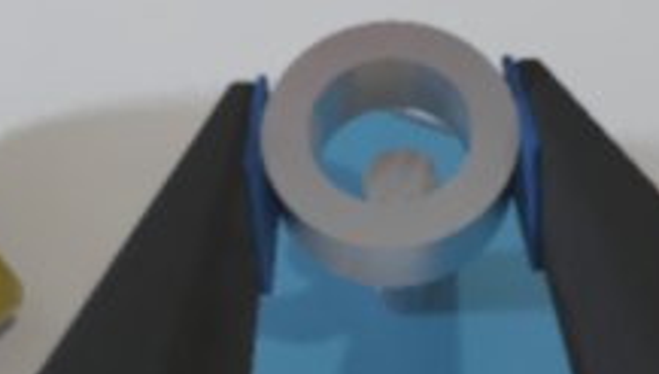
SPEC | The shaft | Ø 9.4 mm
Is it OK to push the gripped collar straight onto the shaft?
Yes. It's lined up and straight, so guide it straight on.
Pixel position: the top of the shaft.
x=401, y=181
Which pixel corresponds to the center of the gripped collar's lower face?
x=393, y=175
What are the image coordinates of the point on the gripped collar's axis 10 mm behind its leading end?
x=390, y=137
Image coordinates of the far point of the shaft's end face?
x=398, y=147
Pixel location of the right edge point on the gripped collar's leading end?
x=512, y=166
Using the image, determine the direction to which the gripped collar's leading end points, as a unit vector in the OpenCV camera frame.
[0.01, 0.45, 0.89]
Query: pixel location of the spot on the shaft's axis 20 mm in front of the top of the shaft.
x=395, y=101
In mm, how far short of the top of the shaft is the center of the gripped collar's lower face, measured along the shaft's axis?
1.9 mm
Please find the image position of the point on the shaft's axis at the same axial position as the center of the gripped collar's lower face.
x=400, y=174
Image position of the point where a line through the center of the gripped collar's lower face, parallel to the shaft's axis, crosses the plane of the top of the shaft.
x=394, y=182
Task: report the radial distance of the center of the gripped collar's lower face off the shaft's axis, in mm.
0.9 mm
